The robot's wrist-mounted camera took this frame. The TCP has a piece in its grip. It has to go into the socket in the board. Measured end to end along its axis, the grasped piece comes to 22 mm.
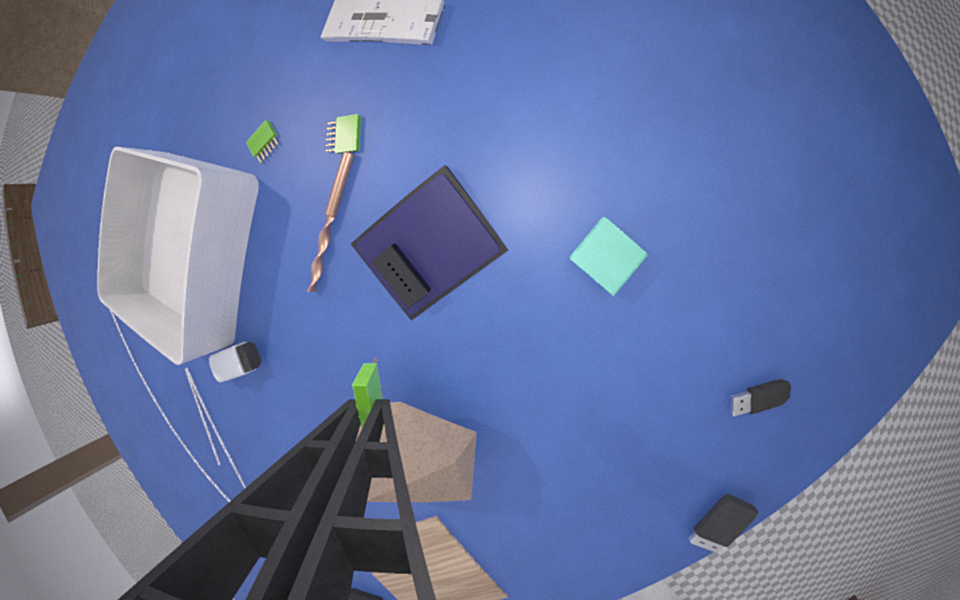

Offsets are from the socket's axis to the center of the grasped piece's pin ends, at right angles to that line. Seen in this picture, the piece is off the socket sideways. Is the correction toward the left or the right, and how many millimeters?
Toward the left, 13.2 mm
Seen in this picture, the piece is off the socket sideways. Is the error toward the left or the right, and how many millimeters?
Toward the right, 13.2 mm
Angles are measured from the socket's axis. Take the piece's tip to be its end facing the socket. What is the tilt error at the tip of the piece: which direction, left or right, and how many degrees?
Left, 7°
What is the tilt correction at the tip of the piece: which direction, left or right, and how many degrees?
Right, 7°
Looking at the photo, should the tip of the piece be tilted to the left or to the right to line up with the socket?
To the right.
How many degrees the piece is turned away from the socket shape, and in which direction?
35° clockwise
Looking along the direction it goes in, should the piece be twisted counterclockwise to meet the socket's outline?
Yes.
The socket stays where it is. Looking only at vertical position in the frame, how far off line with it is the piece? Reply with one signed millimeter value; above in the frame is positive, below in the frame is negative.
-18.9 mm
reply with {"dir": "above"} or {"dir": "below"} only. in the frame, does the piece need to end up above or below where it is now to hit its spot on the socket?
{"dir": "above"}
